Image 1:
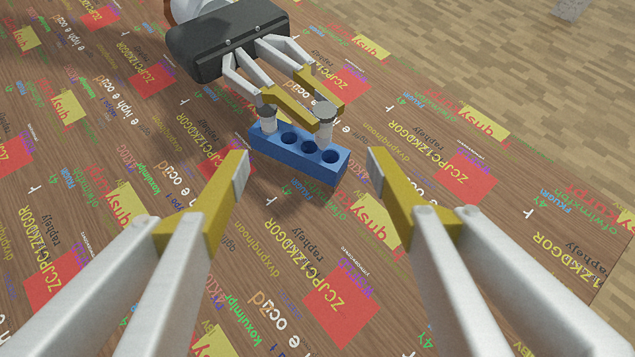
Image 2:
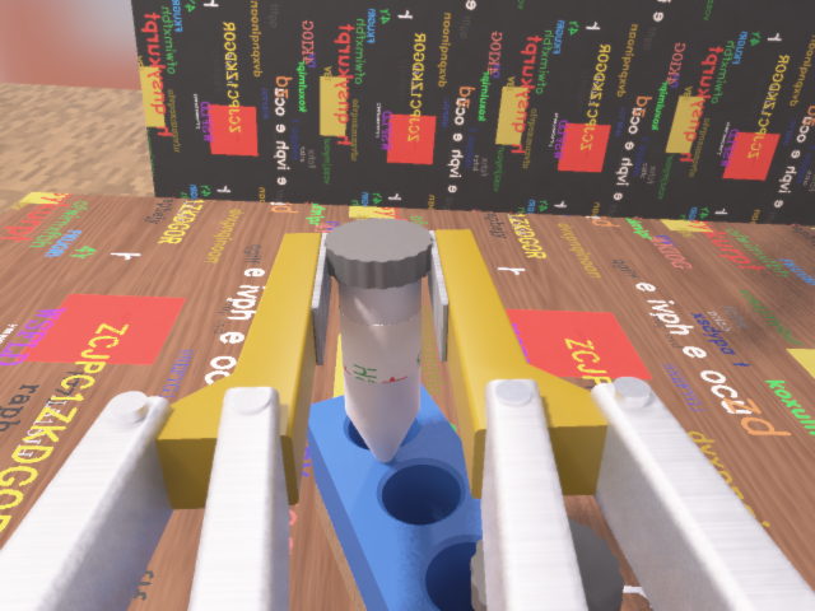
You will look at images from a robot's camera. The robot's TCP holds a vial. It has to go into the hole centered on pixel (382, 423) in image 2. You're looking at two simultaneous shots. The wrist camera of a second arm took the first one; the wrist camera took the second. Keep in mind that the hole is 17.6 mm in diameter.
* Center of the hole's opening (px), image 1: (330,155)
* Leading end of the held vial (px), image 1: (322,148)
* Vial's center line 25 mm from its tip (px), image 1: (323,133)
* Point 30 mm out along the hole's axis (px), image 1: (333,135)
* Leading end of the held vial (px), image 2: (384,456)
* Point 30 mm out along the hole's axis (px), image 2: (371,323)
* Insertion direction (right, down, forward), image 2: [0.07, 0.85, 0.53]
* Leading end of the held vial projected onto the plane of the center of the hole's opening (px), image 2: (384,457)
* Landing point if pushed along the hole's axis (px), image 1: (322,149)

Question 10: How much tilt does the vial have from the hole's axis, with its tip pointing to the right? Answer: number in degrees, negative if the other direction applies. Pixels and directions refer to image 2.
-4

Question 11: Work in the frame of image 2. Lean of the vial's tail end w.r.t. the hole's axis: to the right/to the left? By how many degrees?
4 deg right

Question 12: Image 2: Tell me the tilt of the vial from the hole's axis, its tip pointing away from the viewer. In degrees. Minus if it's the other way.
-2

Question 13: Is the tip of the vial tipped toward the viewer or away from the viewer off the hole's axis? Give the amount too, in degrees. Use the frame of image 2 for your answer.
2 deg toward

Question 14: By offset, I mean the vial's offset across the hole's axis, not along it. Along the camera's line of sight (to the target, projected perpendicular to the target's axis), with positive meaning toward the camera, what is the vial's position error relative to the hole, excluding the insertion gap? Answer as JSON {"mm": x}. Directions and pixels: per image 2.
{"mm": 11.9}

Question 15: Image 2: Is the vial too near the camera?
Yes
